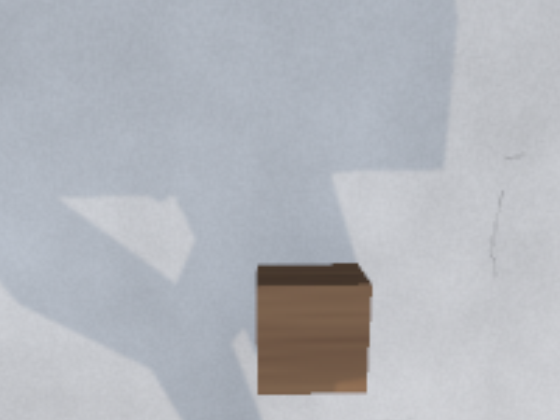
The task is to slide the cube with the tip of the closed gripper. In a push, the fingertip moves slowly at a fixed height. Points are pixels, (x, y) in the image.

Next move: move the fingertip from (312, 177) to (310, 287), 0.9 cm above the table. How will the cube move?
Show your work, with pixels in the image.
In the image, it goes mostly down.
The center of mass is at (309, 326).
The push's line passes through the center of mass.
Pushing down, through the center of mass, slides it with almost no turn.
Answer: It slides along with almost no turn.
